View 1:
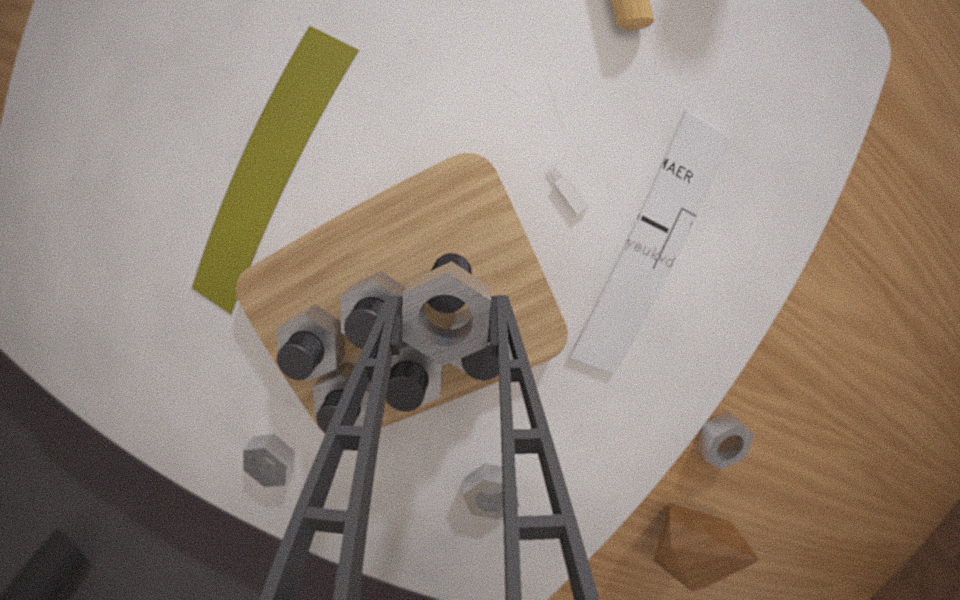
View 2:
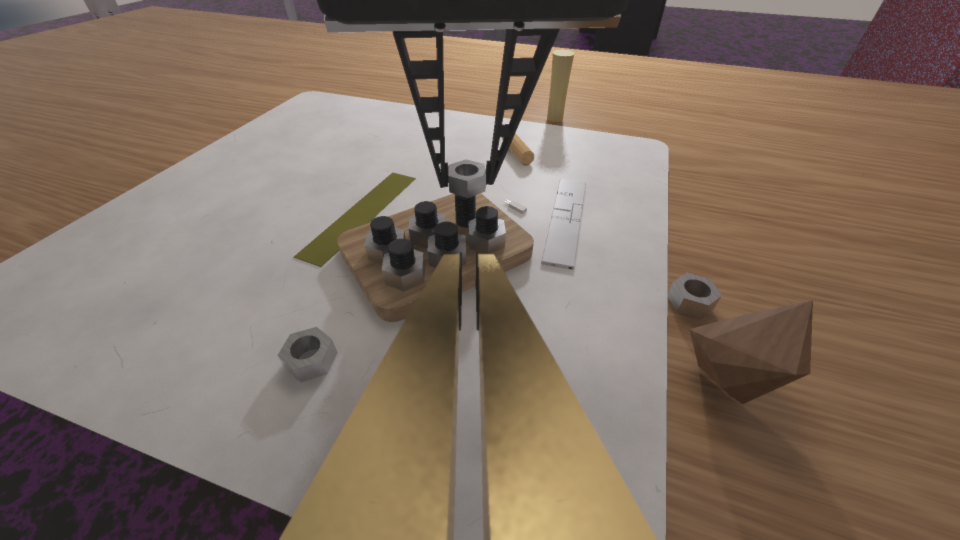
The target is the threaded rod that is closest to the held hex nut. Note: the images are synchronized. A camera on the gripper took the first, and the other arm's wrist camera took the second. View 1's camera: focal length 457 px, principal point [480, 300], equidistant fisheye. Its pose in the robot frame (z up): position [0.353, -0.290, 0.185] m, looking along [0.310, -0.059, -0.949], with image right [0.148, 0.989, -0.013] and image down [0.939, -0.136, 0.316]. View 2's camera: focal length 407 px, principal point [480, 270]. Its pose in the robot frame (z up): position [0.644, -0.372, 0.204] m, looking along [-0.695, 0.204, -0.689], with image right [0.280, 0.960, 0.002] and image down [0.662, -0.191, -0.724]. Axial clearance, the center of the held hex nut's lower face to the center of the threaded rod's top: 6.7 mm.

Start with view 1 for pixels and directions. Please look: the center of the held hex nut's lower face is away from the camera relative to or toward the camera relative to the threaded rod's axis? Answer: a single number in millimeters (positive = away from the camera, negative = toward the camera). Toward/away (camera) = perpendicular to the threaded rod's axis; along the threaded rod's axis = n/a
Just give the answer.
2.1
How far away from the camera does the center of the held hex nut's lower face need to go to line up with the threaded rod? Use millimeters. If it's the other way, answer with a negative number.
-2.1
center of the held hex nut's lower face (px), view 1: [448, 305]
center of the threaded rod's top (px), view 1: [446, 292]
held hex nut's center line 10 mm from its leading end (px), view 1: [446, 316]
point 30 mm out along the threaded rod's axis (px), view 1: [437, 325]
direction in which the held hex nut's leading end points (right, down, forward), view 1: [0.01, -0.32, 0.95]
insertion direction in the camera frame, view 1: [0.01, -0.32, 0.95]
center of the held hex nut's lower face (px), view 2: [467, 186]
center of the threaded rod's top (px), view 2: [465, 192]
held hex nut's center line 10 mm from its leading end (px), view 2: [466, 174]
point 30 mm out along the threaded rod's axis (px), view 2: [464, 155]
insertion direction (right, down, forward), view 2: [0.00, 0.72, 0.69]
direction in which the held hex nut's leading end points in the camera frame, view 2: [0.00, 0.72, 0.69]
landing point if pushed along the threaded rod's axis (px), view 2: [467, 194]
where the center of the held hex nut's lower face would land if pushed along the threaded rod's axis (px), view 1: [450, 299]
